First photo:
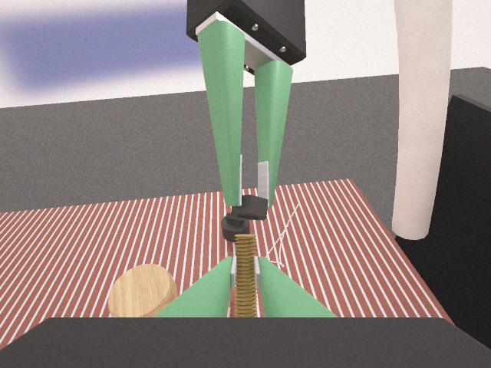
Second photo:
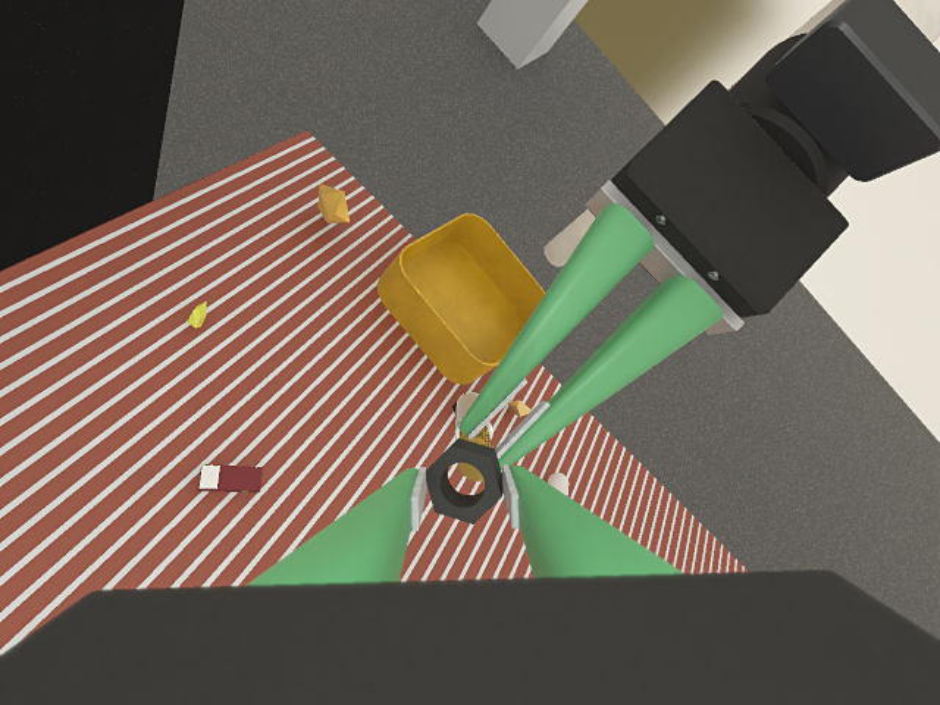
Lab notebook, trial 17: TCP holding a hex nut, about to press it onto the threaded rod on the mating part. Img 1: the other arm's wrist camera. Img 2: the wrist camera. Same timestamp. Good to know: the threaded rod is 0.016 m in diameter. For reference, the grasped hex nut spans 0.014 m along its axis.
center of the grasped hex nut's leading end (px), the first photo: (248, 217)
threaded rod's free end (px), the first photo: (245, 234)
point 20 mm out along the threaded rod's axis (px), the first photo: (245, 206)
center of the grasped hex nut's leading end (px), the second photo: (468, 474)
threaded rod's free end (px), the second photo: (477, 463)
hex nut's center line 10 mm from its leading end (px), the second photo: (464, 482)
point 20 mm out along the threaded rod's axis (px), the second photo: (479, 477)
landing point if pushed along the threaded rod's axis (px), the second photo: (468, 465)
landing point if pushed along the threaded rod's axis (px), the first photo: (248, 234)
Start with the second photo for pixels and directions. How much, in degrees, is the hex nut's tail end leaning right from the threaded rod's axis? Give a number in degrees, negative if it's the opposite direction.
-10
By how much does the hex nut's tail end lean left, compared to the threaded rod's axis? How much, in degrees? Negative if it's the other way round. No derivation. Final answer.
10
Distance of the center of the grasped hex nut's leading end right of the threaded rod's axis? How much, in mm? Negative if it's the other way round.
-3.9
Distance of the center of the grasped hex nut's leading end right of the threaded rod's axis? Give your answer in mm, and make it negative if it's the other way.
-3.9
